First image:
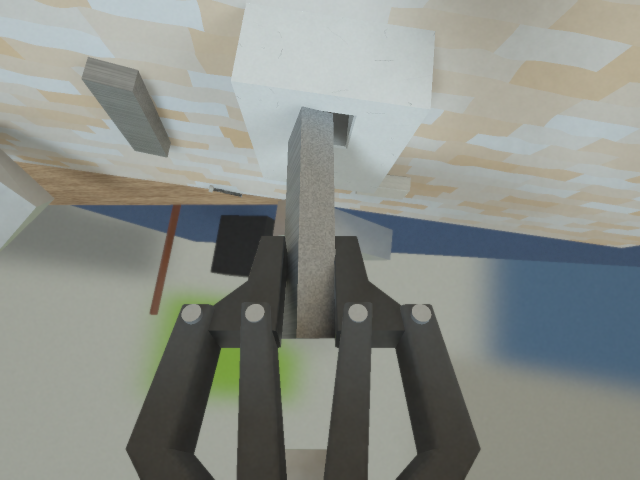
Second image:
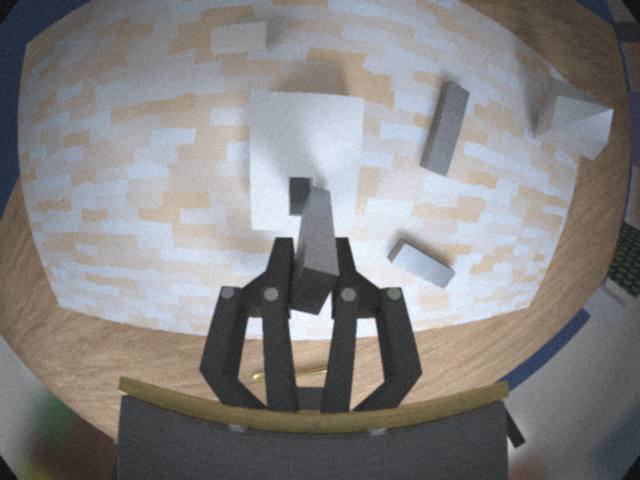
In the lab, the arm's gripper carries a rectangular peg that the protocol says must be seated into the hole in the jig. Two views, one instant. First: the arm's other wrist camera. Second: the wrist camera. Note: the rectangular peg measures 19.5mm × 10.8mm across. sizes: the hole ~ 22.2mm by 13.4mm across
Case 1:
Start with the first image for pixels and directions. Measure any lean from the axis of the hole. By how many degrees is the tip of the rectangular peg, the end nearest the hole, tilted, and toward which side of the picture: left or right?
6° to the left

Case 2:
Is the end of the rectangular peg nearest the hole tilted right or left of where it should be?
left

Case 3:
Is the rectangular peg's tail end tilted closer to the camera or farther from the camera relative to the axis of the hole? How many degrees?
closer, 8°

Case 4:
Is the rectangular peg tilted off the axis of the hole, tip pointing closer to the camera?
no

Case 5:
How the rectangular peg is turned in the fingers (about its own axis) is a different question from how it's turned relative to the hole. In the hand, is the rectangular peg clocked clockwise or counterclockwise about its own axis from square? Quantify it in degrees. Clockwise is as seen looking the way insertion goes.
clockwise, 18°

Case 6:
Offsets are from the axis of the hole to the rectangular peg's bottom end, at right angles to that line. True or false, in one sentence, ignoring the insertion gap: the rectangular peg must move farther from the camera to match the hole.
True, it must move farther from the camera.

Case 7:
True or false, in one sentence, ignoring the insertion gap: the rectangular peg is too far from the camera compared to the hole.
False, it is not too far from the camera.

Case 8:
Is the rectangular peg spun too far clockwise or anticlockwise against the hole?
clockwise

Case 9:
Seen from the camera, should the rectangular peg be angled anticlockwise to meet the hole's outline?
Yes
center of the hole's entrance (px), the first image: (331, 131)
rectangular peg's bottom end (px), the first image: (309, 128)
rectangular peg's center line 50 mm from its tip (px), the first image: (307, 266)
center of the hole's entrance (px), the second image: (301, 196)
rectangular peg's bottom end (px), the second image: (315, 203)
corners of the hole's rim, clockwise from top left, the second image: (289, 177), (313, 177), (312, 215), (289, 215)
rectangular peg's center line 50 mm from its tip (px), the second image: (313, 255)
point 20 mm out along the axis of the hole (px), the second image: (303, 206)
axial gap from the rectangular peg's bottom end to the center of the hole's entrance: 2.0 mm
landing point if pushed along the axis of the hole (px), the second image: (315, 202)
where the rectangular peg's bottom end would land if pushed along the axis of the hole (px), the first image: (309, 123)
